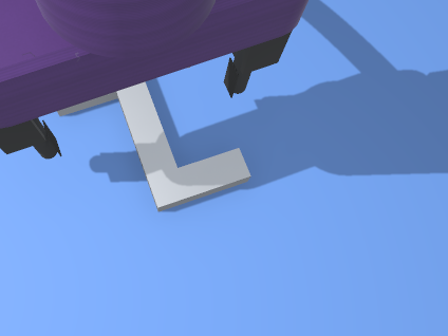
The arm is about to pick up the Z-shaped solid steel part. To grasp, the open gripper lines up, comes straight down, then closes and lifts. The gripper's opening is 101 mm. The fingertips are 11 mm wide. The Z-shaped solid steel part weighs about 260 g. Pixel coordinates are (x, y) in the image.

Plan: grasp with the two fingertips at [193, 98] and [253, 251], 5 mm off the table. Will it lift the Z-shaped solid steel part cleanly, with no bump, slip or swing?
Yes.
